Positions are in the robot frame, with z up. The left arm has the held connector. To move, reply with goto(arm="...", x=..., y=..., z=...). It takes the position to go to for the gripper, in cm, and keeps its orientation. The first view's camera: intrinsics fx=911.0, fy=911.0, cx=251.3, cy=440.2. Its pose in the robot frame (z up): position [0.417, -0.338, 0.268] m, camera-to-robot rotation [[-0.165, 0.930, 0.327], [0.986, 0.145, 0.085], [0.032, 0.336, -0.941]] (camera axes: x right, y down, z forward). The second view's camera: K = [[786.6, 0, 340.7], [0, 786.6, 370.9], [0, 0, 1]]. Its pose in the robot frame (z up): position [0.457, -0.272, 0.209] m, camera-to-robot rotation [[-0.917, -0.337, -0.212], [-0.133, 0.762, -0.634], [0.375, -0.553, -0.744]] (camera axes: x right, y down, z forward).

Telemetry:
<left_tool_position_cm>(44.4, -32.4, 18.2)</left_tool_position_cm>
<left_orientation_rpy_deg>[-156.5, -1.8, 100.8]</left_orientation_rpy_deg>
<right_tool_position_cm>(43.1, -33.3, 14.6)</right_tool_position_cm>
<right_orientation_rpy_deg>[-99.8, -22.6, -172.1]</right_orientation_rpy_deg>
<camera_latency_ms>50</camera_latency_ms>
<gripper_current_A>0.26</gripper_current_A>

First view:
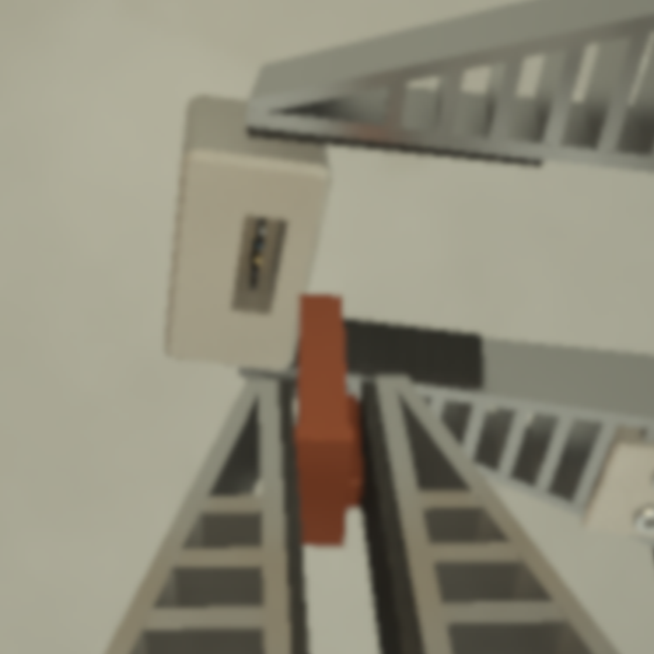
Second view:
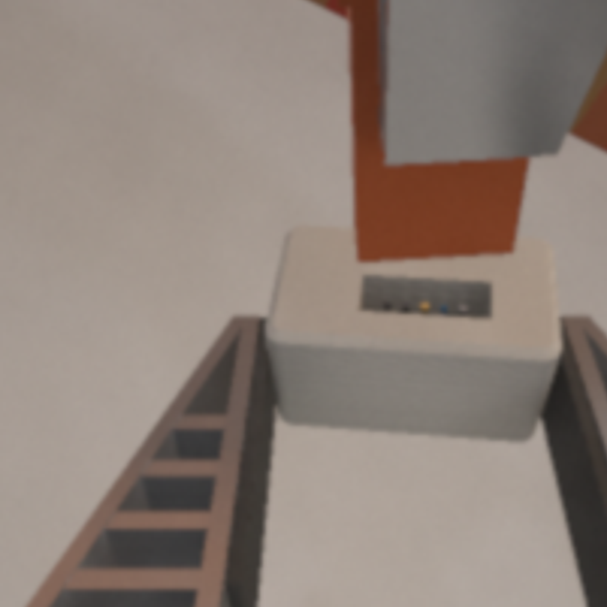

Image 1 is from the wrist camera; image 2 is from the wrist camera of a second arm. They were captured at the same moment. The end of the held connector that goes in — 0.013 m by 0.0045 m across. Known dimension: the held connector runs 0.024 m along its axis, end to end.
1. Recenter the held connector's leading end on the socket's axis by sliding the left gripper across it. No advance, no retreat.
goto(arm="left", x=44.4, y=-33.1, z=18.2)
